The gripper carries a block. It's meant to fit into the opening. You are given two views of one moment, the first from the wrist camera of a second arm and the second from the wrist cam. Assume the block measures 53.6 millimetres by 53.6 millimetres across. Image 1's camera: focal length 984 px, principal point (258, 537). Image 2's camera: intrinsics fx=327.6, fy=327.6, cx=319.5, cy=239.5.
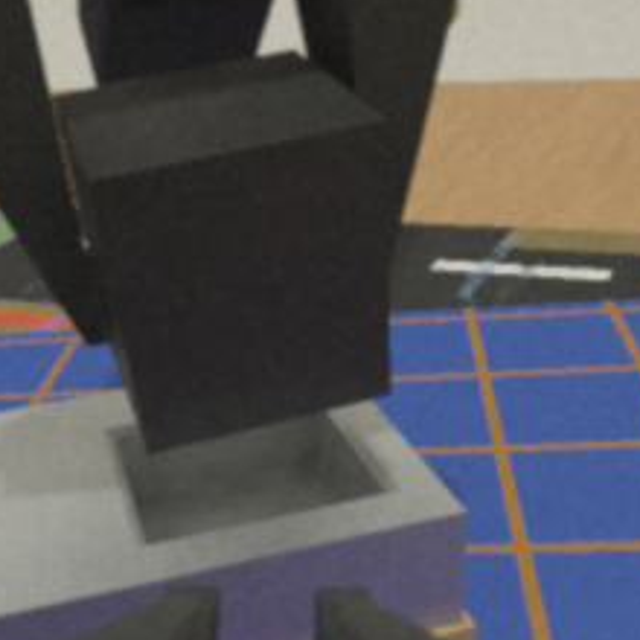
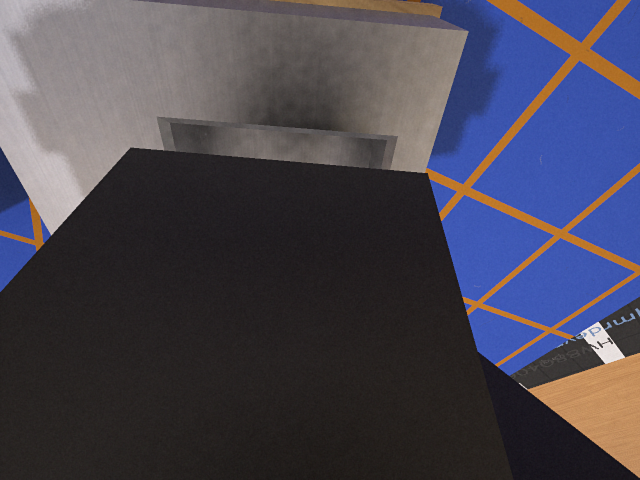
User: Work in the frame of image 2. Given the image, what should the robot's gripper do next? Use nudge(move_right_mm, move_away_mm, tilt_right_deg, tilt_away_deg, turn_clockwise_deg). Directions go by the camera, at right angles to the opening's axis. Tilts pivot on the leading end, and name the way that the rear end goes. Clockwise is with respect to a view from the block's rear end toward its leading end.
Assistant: nudge(-2.5, 5.9, 1, -7, 1)
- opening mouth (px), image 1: (240, 457)
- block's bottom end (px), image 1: (238, 365)
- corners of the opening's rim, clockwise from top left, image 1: (112, 431), (315, 390), (389, 487), (145, 540)
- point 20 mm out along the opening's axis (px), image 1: (231, 379)
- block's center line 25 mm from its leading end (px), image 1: (225, 263)
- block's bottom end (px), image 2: (282, 257)
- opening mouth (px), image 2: (279, 223)
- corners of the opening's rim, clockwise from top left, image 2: (166, 125), (388, 143), (356, 290), (201, 280)
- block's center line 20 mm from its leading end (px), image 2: (267, 334)
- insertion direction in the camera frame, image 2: [0.02, -0.64, 0.77]
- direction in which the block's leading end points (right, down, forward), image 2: [0.07, -0.72, 0.69]
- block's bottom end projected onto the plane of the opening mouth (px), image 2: (290, 208)
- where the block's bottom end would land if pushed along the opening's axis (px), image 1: (247, 444)

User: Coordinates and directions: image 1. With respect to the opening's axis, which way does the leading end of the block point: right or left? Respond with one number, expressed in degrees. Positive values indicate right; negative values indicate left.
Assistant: 1.0
